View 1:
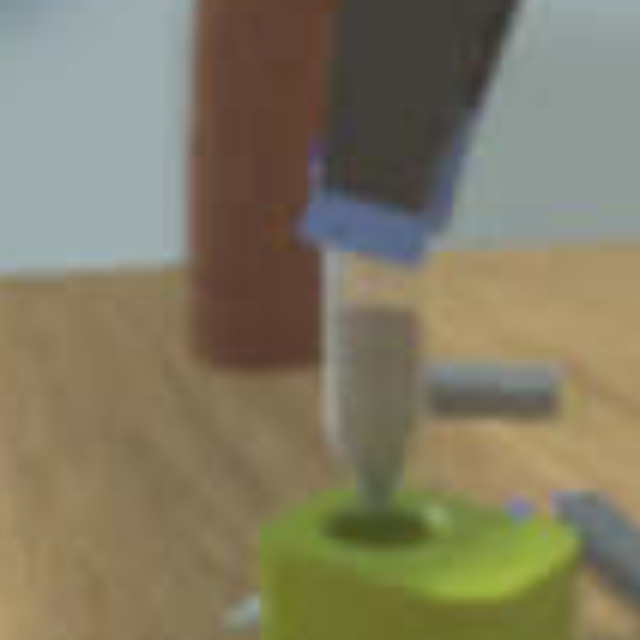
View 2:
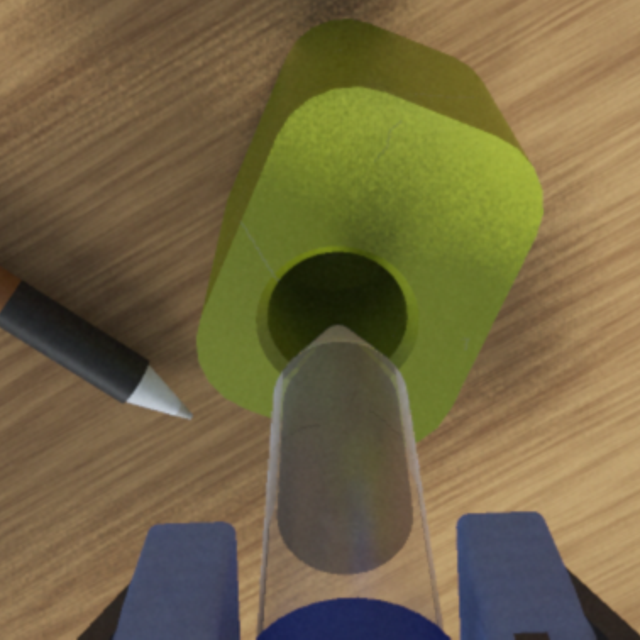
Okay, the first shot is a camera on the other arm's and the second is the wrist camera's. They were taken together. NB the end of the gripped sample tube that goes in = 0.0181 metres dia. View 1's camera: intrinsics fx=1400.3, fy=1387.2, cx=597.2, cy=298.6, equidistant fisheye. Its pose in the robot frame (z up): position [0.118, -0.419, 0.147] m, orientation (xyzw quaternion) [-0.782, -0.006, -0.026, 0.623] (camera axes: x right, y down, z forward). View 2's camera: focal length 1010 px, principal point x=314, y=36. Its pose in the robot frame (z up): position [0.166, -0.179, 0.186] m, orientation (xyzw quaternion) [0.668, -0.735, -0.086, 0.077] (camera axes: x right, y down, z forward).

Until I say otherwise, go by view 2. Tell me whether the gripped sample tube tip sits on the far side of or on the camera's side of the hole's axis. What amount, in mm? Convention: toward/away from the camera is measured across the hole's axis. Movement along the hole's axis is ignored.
Far side, 1.5 mm
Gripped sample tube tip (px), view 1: x=376, y=510
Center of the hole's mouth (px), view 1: x=383, y=523
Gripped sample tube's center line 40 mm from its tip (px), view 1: x=376, y=305
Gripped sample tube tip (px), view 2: x=338, y=339
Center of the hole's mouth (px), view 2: x=337, y=321
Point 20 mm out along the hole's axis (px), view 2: x=340, y=398
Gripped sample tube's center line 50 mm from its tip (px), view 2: x=348, y=596
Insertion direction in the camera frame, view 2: [0.00, -0.23, 0.97]
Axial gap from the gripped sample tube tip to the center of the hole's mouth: 2.4 mm
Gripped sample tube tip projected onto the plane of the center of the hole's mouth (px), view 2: x=337, y=330
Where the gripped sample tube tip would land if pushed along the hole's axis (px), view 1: x=376, y=522
